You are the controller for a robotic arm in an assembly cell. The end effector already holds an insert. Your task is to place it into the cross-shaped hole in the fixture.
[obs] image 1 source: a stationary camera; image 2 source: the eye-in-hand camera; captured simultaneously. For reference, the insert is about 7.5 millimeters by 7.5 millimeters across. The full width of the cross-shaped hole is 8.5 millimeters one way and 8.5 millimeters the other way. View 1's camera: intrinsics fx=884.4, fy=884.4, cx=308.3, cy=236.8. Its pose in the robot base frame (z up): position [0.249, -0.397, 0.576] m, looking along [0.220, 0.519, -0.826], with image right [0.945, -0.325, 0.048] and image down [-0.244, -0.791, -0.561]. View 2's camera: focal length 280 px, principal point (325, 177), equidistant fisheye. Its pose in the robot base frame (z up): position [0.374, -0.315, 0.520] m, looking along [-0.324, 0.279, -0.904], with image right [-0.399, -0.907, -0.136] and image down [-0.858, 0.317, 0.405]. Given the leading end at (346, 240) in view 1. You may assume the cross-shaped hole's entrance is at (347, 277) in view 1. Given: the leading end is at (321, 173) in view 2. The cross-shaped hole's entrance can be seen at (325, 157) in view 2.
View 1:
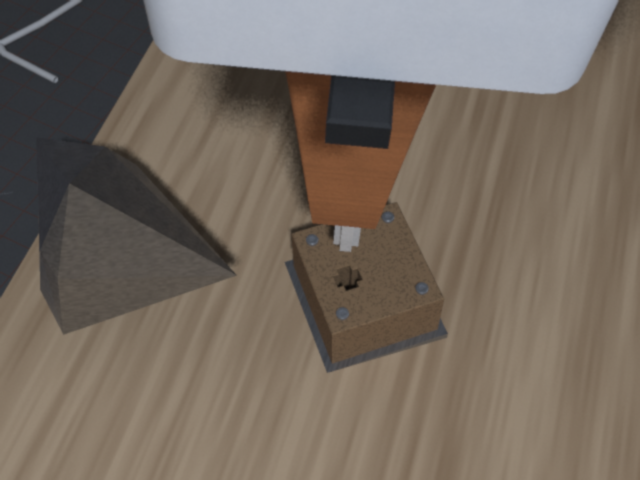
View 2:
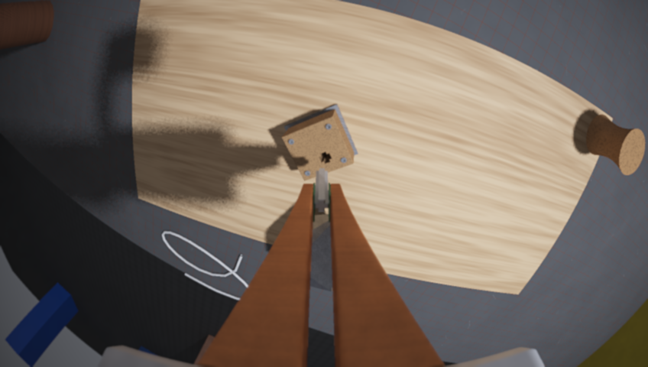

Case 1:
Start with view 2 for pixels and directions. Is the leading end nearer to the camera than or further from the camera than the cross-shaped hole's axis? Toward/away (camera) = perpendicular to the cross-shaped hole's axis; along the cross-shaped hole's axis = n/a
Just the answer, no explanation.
Further
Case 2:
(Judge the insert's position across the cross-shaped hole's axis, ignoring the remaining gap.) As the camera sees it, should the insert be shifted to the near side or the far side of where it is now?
the near side
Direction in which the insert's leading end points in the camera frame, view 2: [-0.01, -0.43, 0.90]
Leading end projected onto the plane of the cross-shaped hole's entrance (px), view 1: (345, 278)
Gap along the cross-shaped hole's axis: 22.5 mm
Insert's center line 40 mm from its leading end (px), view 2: (321, 204)
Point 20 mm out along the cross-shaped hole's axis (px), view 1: (348, 244)
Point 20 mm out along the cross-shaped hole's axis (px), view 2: (321, 170)
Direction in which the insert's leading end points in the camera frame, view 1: [-0.01, 0.44, 0.90]
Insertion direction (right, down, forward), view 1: [0.02, 0.54, 0.84]
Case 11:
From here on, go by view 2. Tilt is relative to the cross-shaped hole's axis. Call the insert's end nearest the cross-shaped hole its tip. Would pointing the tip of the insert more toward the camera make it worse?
No
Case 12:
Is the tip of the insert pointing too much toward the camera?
No
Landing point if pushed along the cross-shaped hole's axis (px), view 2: (325, 159)
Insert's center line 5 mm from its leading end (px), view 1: (347, 233)
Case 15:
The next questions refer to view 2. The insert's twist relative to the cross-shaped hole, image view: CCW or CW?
CW
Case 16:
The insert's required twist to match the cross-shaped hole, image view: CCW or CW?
CCW
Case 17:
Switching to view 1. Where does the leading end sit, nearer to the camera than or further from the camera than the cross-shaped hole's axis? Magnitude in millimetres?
Nearer, 0.3 mm
